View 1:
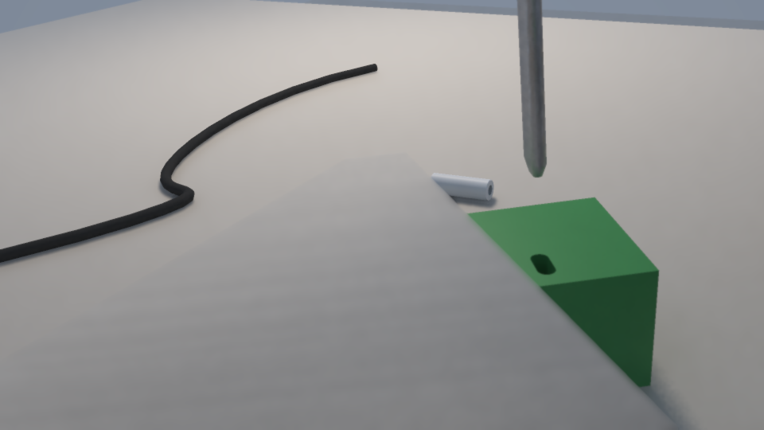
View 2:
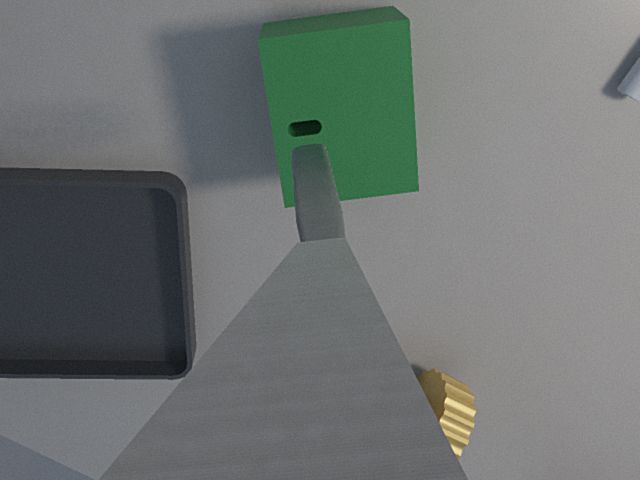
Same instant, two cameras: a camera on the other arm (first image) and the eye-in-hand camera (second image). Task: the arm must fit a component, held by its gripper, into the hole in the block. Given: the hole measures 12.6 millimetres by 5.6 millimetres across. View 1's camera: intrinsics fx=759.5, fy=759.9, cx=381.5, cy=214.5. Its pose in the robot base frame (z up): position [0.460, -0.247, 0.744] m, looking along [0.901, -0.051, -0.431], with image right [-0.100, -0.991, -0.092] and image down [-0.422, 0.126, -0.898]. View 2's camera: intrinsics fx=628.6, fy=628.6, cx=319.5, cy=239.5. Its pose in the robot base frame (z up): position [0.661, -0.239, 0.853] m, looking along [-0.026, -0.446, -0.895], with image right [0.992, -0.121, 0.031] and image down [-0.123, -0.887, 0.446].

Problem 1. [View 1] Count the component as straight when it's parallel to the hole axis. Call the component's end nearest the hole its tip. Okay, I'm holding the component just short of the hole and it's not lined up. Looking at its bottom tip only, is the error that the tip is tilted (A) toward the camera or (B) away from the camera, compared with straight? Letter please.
A
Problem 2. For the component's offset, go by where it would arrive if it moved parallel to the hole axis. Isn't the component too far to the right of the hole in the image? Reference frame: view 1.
No
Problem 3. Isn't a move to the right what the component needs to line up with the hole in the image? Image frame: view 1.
Yes
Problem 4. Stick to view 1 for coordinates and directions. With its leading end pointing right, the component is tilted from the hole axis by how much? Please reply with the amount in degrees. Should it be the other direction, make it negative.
2
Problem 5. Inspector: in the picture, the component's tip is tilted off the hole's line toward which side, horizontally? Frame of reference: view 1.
Right
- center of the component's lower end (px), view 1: [535, 173]
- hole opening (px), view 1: [542, 264]
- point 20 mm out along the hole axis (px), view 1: [542, 203]
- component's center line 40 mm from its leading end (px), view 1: [530, 31]
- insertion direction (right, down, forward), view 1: [0.09, 0.90, 0.43]
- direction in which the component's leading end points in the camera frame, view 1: [0.12, 0.91, 0.40]
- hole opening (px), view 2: [304, 128]
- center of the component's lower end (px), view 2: [308, 148]
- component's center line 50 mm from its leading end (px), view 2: [317, 206]
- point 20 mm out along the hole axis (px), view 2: [305, 145]
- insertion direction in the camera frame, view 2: [-0.03, -0.45, 0.89]
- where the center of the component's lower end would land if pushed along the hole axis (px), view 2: [307, 123]
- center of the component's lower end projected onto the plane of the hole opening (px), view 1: [536, 263]
